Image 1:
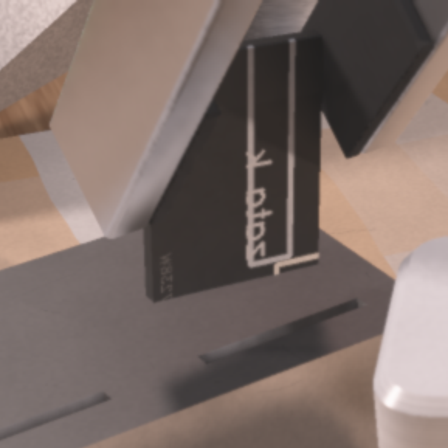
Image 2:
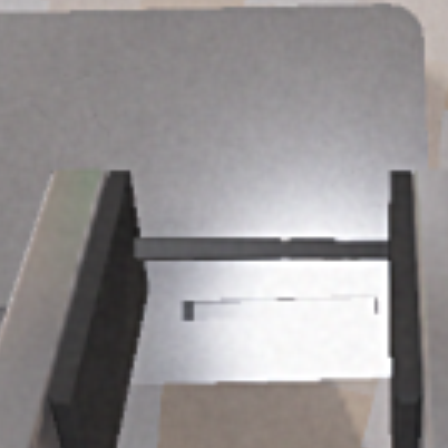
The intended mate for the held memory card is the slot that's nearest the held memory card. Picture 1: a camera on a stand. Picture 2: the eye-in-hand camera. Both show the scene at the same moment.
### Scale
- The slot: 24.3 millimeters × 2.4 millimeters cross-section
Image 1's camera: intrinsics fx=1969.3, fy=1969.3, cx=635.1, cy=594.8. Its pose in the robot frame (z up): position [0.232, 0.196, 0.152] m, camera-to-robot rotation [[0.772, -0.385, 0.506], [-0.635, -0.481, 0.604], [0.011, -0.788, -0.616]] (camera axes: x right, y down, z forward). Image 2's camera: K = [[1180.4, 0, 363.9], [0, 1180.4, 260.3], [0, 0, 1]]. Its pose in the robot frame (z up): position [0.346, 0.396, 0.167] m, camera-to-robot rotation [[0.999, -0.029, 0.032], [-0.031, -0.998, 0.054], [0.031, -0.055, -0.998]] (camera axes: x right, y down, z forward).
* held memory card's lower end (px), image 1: (233,280)
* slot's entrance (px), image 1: (284,330)
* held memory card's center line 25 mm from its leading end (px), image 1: (232,100)
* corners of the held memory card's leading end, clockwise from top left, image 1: (145,296), (310,258), (318,265), (153,304)
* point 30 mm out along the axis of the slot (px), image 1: (259,115)
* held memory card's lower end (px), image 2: (253,252)
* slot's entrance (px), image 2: (280,308)
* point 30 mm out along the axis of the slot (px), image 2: (268,303)
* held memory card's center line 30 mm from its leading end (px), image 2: (263,249)
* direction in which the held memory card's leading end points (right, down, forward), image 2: [-0.13, 0.00, 0.99]
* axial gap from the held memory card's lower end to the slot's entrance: 5.4 mm
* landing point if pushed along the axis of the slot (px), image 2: (256,255)
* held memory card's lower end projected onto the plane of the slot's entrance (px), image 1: (238,316)

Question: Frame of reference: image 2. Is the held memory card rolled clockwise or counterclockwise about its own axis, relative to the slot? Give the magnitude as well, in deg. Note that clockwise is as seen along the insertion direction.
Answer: clockwise, 2°

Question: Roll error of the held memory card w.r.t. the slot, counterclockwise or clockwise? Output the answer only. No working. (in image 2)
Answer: clockwise

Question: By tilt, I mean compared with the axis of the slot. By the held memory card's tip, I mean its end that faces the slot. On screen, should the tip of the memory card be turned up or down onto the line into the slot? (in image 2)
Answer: down

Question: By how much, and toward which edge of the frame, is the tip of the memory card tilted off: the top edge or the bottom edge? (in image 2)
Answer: 3° toward the top edge

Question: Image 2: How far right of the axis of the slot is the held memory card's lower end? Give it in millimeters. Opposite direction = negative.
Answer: -3.1

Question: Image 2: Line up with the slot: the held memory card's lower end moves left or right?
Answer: right

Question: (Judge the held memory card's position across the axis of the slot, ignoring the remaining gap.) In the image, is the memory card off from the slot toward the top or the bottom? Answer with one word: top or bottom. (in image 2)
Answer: top

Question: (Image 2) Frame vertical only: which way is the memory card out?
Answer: Toward the top

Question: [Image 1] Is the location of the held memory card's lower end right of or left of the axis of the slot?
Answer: left
